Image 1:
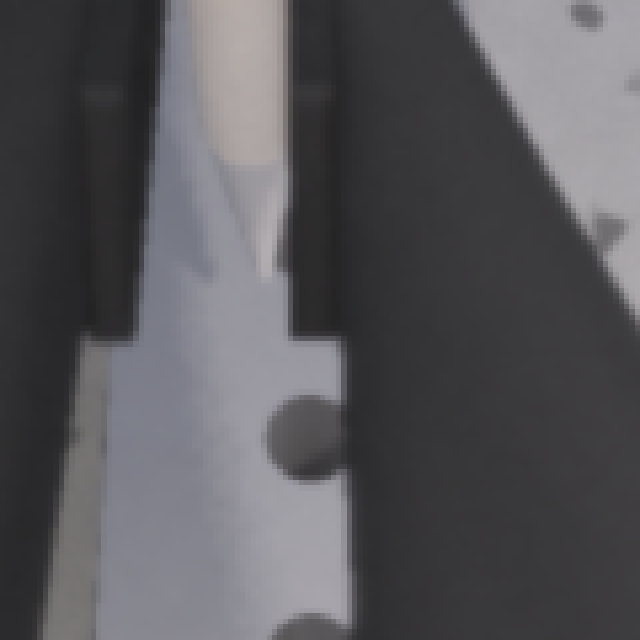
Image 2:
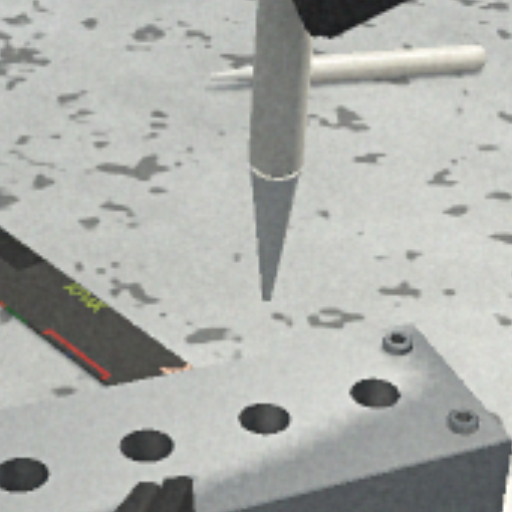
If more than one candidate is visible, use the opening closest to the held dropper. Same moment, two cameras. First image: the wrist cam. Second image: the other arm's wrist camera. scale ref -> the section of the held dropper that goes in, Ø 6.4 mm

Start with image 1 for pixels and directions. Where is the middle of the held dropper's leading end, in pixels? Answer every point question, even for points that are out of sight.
[264, 272]

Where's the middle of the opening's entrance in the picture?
[310, 438]

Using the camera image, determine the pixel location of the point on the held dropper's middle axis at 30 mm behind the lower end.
[243, 47]

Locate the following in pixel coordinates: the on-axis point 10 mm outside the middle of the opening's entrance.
[309, 381]

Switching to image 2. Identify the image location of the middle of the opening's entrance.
[264, 418]

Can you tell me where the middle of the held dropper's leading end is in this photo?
[266, 298]

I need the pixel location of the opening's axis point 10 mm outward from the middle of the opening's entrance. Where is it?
[267, 361]

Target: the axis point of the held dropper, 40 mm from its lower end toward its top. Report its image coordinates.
[285, 28]

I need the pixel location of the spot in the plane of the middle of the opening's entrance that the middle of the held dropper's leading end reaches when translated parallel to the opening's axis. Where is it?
[259, 435]

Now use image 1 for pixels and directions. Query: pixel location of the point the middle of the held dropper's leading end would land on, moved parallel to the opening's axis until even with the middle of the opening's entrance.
[269, 411]

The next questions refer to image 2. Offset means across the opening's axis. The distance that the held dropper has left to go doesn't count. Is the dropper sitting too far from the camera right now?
No

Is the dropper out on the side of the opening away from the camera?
No

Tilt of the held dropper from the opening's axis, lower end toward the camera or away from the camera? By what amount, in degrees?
away, 2°

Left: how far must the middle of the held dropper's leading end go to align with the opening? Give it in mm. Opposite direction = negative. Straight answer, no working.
-0.6

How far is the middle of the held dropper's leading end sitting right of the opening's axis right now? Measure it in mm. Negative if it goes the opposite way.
-0.6

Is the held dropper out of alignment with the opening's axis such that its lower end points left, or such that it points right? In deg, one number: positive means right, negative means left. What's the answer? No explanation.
-1

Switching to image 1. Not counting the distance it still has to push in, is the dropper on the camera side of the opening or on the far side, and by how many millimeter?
On the far side, 2.3 mm.

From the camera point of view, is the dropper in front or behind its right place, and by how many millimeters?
Behind, 2.3 mm
